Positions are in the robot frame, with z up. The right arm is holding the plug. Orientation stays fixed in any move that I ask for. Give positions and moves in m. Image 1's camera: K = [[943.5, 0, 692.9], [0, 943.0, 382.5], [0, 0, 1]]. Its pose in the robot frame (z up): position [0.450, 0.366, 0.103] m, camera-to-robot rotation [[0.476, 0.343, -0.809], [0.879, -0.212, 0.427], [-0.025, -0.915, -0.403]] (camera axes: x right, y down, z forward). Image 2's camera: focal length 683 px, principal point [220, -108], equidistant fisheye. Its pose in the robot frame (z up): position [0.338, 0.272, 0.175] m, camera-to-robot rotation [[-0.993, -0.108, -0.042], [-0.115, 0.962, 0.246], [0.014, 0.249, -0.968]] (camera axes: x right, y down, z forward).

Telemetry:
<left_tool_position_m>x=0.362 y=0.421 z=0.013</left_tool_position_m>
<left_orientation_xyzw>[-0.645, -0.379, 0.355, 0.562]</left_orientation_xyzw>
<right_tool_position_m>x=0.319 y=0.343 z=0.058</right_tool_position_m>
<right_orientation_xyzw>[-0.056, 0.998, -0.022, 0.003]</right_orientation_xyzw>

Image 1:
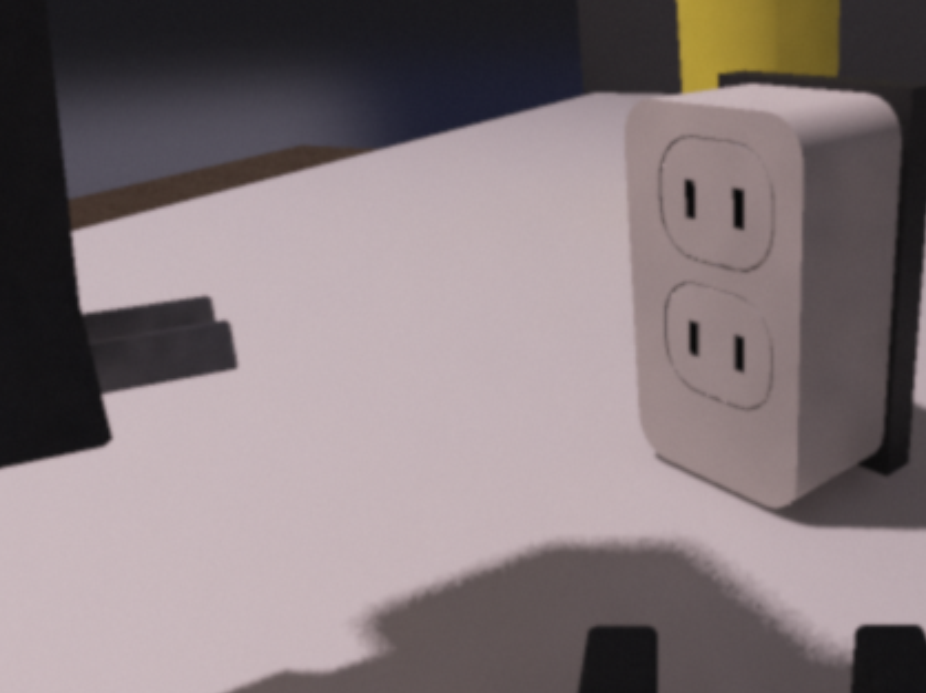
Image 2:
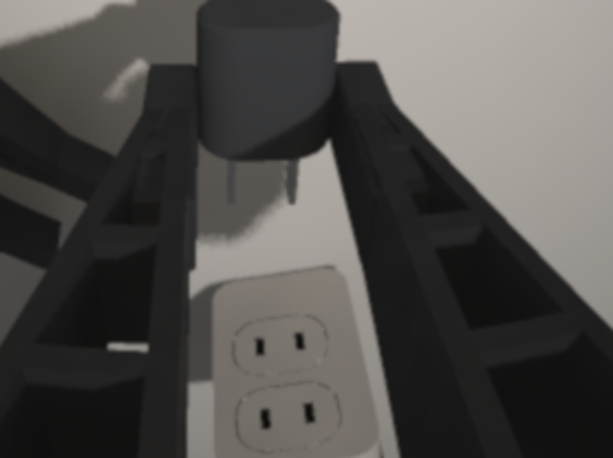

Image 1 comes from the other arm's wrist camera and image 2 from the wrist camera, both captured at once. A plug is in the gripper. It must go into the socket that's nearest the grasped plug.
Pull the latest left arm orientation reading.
[-0.645, -0.379, 0.355, 0.562]
